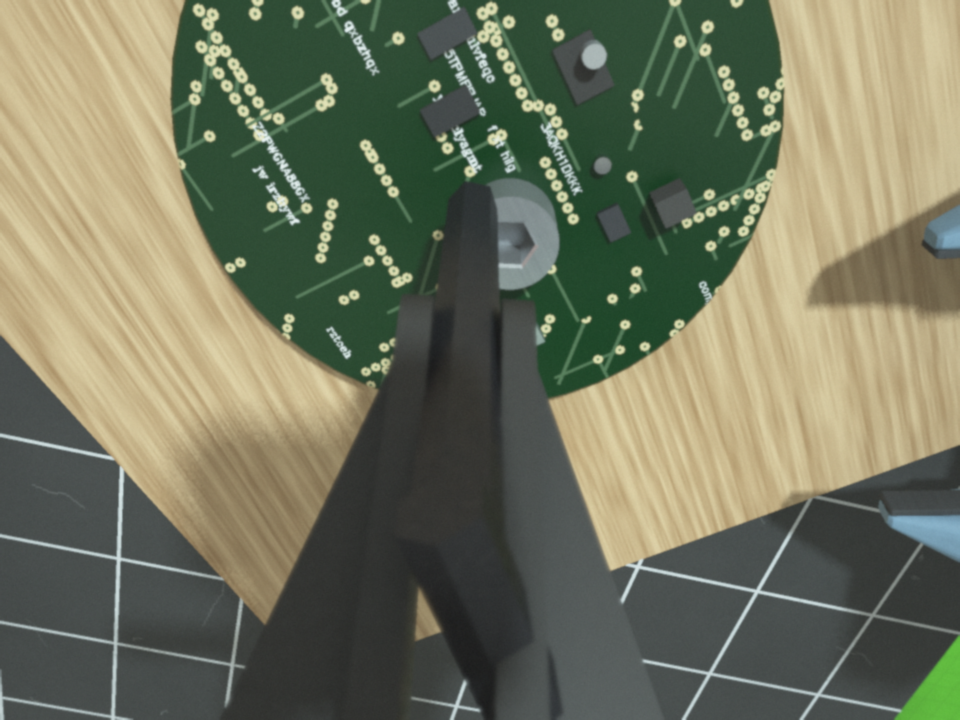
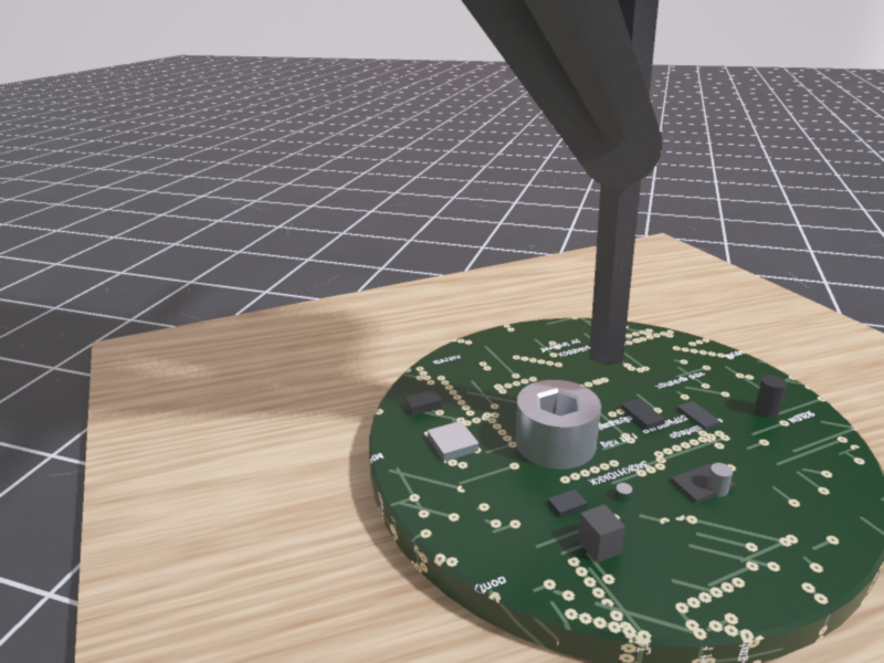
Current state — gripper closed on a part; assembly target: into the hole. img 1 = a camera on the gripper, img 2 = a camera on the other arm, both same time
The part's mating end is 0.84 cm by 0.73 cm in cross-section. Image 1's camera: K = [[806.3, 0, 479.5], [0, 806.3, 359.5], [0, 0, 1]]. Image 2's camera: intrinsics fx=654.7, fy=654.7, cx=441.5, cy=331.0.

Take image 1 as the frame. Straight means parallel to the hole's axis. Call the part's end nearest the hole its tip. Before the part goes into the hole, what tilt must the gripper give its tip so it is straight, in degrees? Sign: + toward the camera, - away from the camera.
-2°
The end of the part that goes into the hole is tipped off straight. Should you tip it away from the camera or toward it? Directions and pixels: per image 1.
away
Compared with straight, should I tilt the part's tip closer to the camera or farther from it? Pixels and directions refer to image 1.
Farther from the camera.
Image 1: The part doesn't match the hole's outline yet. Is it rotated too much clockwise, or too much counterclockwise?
It's rotated too much clockwise.
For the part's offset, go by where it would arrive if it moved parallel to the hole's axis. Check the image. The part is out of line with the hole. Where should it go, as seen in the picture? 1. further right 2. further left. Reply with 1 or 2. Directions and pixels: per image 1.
1
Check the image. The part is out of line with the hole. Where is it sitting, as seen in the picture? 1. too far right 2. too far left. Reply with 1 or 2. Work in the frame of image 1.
2
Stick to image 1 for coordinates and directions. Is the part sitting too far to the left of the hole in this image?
Yes
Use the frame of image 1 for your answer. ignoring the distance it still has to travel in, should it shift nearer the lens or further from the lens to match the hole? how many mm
further from the lens, 10.2 mm
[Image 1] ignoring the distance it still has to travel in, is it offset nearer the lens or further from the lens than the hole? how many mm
nearer the lens, 10.2 mm
